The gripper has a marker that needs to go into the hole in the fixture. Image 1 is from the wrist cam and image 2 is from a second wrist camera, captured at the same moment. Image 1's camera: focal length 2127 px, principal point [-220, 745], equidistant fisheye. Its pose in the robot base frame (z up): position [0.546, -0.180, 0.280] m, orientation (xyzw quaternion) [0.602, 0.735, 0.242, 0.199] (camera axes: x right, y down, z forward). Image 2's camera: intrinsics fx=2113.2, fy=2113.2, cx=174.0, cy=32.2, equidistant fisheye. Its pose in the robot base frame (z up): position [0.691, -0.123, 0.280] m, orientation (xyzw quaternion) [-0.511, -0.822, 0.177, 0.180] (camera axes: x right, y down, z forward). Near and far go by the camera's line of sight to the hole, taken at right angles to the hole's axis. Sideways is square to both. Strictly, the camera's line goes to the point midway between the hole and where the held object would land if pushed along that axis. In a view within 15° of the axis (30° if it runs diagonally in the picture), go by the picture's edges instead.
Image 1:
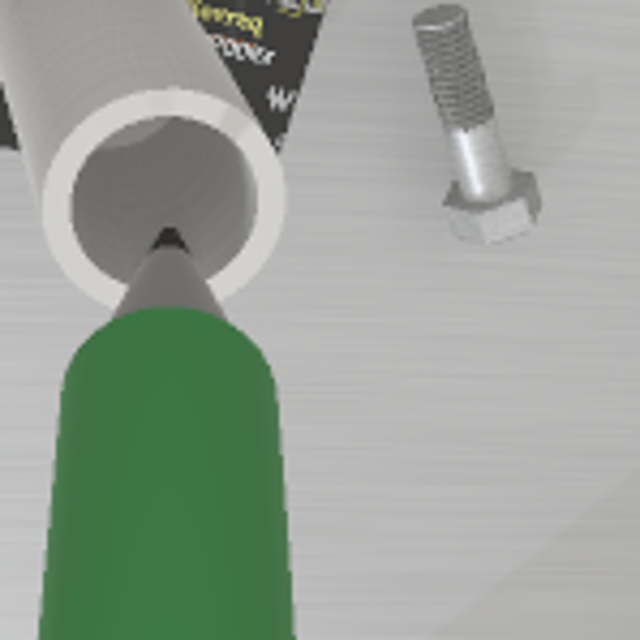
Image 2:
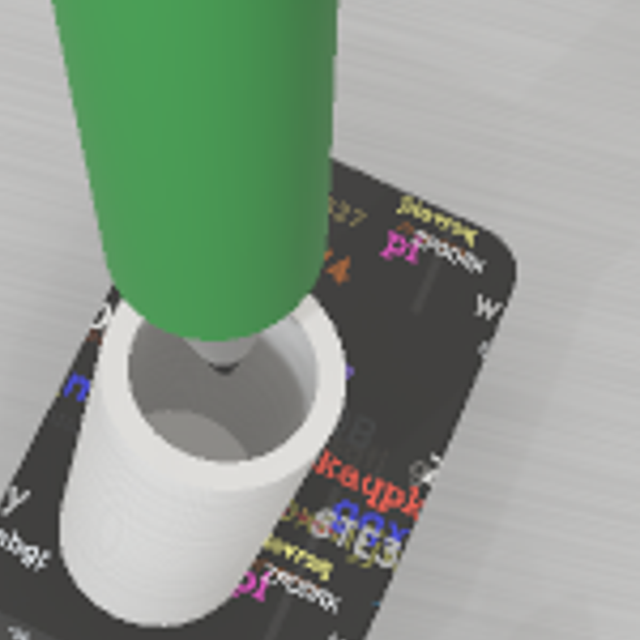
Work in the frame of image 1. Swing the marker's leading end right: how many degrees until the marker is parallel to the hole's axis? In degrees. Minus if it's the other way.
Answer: -9
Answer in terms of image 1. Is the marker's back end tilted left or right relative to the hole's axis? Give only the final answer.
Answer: left
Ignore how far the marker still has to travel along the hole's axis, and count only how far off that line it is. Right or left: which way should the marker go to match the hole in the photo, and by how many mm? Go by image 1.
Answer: Right, 0.8 mm
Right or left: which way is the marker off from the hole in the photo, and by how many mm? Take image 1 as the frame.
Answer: Left, 0.8 mm
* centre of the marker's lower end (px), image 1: [169, 235]
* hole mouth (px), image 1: [164, 205]
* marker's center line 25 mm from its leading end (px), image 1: [169, 355]
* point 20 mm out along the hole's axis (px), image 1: [199, 286]
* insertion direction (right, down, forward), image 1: [0.00, -0.60, 0.80]
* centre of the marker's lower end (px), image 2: [225, 365]
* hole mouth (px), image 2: [223, 370]
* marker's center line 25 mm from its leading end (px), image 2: [217, 272]
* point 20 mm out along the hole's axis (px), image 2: [253, 298]
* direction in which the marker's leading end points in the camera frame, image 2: [0.05, 0.47, 0.88]
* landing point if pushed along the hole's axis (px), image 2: [218, 381]
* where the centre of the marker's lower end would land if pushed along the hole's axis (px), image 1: [161, 216]
